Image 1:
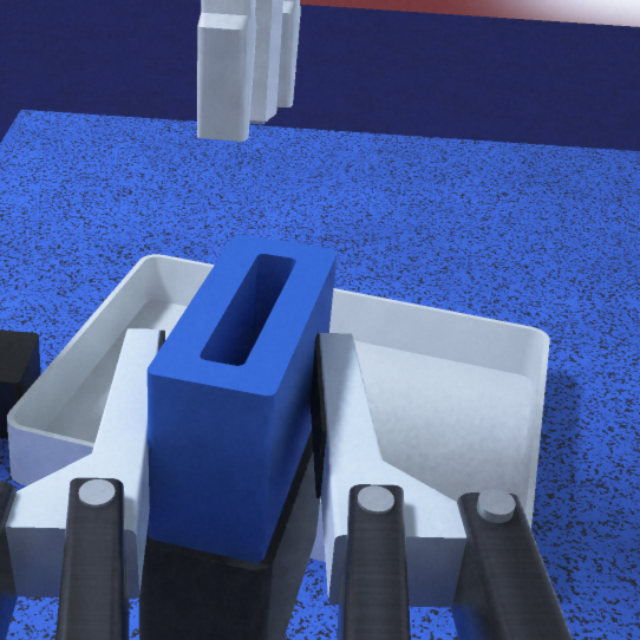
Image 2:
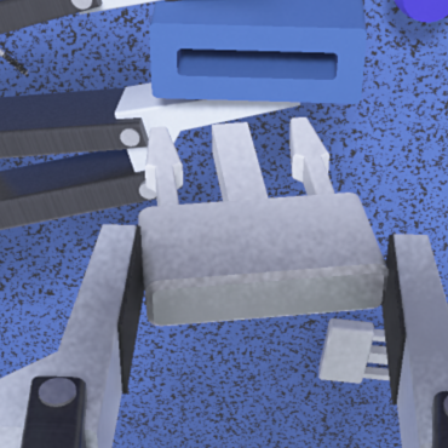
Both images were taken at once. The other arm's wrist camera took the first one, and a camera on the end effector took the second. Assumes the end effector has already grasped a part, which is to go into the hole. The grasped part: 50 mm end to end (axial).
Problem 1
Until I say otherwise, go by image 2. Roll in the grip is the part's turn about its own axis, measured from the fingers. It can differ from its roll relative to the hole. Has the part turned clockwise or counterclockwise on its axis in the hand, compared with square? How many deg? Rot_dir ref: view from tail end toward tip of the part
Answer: Counterclockwise, 1°

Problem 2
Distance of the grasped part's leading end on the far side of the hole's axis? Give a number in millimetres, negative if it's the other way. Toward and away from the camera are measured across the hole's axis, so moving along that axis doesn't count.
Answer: 0

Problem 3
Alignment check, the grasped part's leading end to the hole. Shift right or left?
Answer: Right

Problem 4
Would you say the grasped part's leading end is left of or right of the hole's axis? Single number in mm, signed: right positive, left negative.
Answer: -4

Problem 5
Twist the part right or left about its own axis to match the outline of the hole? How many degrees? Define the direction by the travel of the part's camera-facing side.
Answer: Right, 1°

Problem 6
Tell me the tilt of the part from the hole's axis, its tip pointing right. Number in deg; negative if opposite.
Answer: -9

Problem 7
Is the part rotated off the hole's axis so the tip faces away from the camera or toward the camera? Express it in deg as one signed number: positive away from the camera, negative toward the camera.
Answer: 3

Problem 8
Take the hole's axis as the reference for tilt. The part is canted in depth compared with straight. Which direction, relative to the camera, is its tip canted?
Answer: Away from the camera

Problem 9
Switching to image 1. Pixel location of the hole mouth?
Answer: (251, 304)

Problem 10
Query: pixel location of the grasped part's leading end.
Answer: (249, 119)

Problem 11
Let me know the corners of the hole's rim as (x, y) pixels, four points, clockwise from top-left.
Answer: (259, 252), (298, 259), (243, 367), (197, 358)

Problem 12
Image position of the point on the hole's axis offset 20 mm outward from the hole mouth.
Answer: (258, 178)

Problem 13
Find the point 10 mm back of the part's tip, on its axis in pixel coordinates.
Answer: (253, 39)

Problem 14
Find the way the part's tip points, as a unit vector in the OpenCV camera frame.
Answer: [-0.04, 0.92, 0.38]

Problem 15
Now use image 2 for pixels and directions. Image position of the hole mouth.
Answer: (256, 64)

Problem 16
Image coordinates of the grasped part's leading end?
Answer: (229, 135)

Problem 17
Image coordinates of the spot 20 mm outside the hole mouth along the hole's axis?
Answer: (254, 112)

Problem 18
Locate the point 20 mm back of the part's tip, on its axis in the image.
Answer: (243, 192)

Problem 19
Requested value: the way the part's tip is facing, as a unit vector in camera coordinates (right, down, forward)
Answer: [-0.12, -0.57, 0.81]

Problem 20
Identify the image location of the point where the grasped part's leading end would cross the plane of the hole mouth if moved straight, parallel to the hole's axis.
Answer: (235, 60)

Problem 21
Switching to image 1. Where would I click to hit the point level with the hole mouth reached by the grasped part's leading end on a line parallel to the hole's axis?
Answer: (239, 318)

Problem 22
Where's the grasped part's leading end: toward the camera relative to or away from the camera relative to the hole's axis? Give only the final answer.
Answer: Toward
